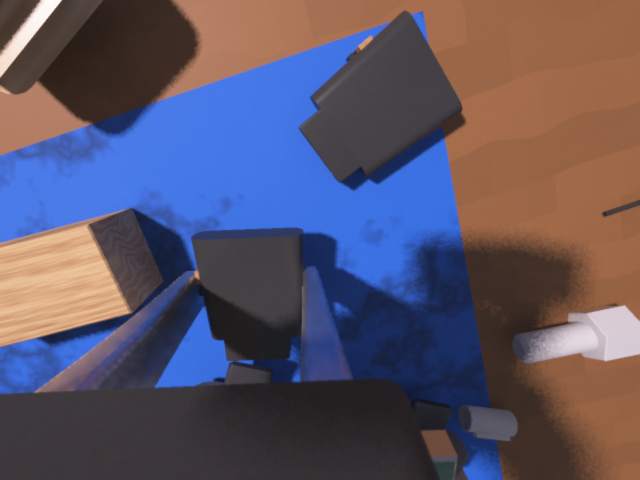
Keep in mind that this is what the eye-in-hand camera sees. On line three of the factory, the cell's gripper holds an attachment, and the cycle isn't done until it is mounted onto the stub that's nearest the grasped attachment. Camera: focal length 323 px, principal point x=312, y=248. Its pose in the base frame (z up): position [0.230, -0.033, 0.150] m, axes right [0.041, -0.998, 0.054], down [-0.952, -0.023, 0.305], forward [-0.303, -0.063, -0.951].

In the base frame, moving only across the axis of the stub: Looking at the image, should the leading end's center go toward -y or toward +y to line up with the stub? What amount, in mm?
+y, 1.5 mm
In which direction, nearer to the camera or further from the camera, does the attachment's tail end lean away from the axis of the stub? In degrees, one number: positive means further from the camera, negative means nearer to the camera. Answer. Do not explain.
-1.6
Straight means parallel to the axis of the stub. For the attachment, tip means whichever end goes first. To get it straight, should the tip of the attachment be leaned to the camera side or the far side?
Lean it 1.6° to the camera side.
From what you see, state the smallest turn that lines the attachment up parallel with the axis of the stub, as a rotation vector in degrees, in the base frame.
[0, 0, -18]
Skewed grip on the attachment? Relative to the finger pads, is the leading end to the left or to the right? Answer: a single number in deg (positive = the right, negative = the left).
0.0
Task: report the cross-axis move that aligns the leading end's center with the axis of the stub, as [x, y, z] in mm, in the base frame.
[0.4, 1.5, -4.8]
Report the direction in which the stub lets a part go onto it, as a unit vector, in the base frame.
[-0.97, 0.24, 0.00]
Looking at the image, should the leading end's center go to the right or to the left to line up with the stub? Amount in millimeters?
Left, 1.8 mm
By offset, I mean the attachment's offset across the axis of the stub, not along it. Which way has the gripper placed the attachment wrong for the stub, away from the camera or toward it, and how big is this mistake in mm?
Toward the camera, 4.7 mm.
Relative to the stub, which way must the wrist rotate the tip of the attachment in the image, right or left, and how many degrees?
Left, 18.0 degrees
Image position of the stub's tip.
x=252, y=366
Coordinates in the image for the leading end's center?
x=260, y=351
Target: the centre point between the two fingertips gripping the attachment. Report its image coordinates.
x=253, y=286
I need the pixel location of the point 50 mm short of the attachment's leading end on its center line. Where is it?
x=249, y=249
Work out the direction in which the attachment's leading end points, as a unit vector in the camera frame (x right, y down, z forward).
[0.03, 0.95, 0.32]
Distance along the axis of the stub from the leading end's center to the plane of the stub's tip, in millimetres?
12.5 mm
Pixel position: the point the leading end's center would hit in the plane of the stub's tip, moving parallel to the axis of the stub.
x=253, y=373
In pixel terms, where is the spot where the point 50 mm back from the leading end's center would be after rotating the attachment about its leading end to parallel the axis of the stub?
x=287, y=252
